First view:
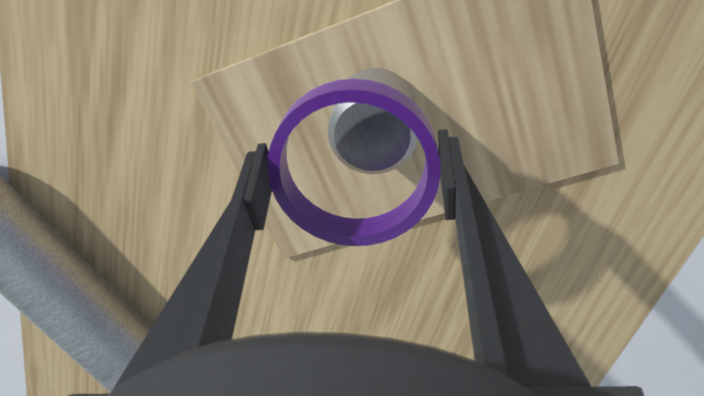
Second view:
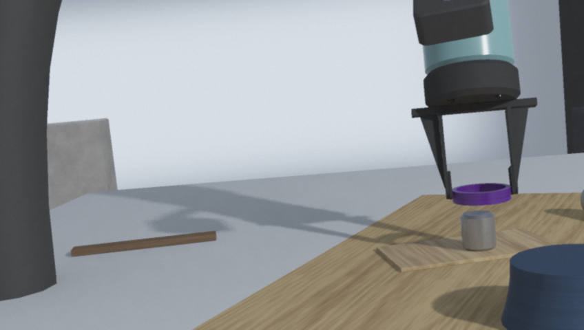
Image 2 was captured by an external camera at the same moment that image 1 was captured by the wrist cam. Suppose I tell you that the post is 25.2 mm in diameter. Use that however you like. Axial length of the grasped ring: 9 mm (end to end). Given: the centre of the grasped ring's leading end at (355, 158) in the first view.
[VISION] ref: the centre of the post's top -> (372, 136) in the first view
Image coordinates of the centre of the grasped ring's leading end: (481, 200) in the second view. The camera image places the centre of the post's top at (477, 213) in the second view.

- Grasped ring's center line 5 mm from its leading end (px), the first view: (354, 166)
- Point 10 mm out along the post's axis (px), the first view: (370, 151)
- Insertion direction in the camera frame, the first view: [0.08, -0.47, 0.88]
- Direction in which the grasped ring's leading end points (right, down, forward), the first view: [0.08, -0.47, 0.88]
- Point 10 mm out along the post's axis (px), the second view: (476, 199)
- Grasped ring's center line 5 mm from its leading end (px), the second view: (481, 193)
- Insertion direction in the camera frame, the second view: [0.10, 0.99, 0.12]
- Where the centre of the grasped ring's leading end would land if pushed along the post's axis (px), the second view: (482, 212)
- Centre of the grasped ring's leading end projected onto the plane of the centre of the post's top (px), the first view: (357, 145)

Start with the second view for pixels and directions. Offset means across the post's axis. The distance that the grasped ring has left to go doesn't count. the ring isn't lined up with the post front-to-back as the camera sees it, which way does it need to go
forward, toward the camera
